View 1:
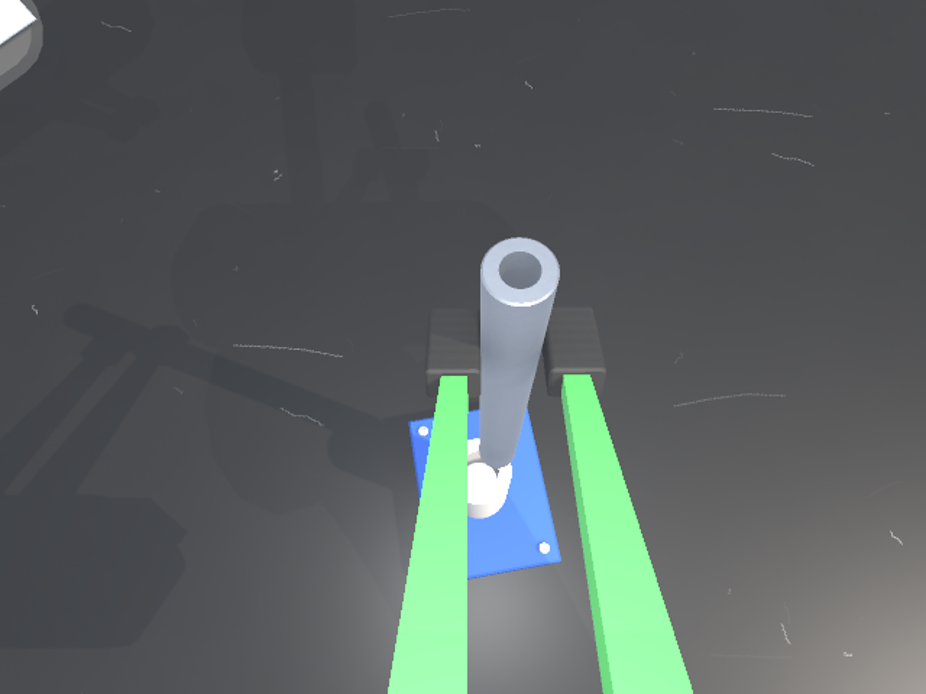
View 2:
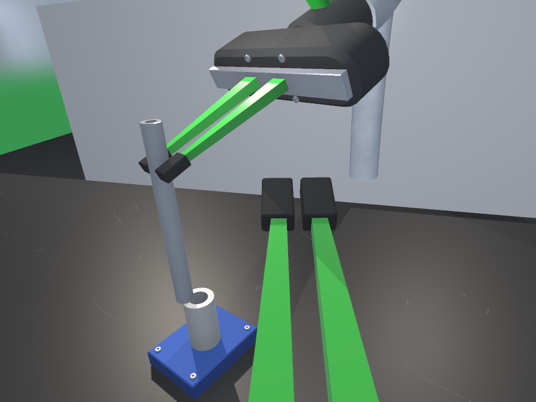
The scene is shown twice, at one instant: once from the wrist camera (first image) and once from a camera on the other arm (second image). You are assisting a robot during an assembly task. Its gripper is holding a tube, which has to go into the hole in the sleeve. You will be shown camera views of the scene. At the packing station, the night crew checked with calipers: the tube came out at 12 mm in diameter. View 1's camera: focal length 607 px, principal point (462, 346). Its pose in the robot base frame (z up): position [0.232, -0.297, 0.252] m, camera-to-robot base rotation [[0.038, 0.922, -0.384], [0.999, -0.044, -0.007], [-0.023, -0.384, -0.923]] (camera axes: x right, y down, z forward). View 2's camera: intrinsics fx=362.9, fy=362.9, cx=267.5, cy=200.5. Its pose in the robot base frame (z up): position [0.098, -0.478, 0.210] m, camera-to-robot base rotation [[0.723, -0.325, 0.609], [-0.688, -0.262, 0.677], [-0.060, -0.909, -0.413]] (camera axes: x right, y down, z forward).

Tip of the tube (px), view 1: (497, 450)
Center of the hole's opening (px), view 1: (478, 470)
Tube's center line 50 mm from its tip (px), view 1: (502, 406)
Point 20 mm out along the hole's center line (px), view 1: (479, 457)
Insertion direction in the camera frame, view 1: [0.02, 0.38, 0.92]
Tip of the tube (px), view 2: (185, 298)
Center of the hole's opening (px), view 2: (198, 297)
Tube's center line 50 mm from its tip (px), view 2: (172, 234)
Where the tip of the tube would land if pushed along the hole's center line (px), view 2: (185, 298)
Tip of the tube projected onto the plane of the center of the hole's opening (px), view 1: (497, 450)

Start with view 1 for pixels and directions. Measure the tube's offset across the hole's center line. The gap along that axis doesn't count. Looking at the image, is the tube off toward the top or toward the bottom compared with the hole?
It's off toward the top of the image.

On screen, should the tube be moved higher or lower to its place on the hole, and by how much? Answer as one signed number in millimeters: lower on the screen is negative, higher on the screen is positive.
-7 mm

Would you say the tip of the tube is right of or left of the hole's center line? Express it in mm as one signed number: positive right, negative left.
+6

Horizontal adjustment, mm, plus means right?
-6 mm

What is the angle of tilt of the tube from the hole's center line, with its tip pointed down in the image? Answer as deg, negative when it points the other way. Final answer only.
0
